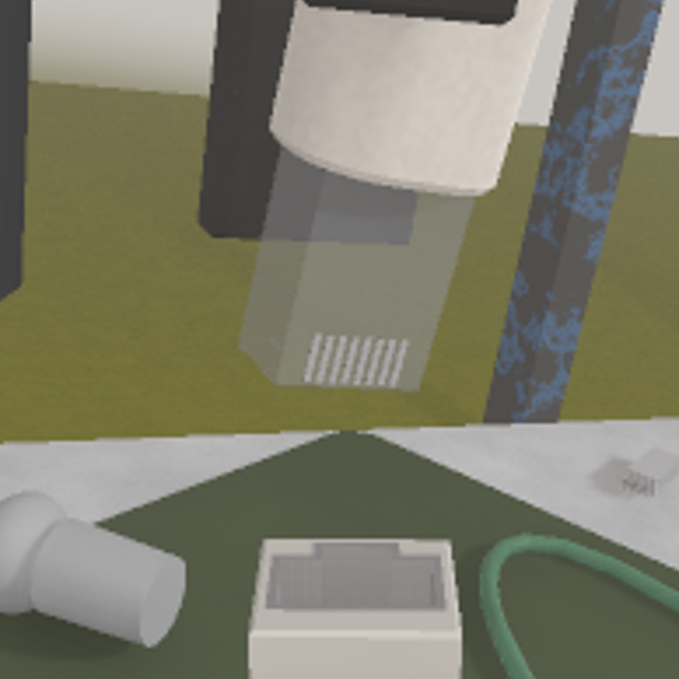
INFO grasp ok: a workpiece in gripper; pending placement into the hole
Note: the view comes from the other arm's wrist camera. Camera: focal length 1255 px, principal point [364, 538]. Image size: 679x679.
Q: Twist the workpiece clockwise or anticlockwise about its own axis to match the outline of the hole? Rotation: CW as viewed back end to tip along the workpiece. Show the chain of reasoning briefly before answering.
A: Across its tip, its midline runs from [255, 366] to [396, 374]
Matched to the hole, that would run from [249, 351] to [405, 389]
So it's rolled about 28° anticlockwise
Answer: clockwise
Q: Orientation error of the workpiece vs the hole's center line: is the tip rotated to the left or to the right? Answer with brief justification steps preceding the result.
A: Tip at [328, 370]
20 mm back along its center line: [401, 87]
If it were straight, that would be at [327, 76]
The difference has a component of 73.5 px to the right
At about 15.49 px/mm, that's 73.5 / 15.49 = 4.7 mm
Its back end leans asin(4.7 / 20) = 14° that way, so its tip points to the left
Answer: left
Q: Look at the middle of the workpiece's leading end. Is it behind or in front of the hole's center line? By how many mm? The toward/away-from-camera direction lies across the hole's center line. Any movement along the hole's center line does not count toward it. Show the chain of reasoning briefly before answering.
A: Tip at [328, 370], hole at [356, 581]
Gap along the axis ≈ 17.7 mm
Pushed straight in, it lands at [328, 584]
Its miss has a component of 3.0 px toward the viewer
Scale that way ≈ 6.32 px/mm
Offset = 3.0 / 6.32 = 0.5 mm
Answer: in front, 0.5 mm
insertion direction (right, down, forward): [-0.01, 0.88, 0.47]
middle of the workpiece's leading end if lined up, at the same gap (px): [358, 368]
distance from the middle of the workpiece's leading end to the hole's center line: 2.2 mm
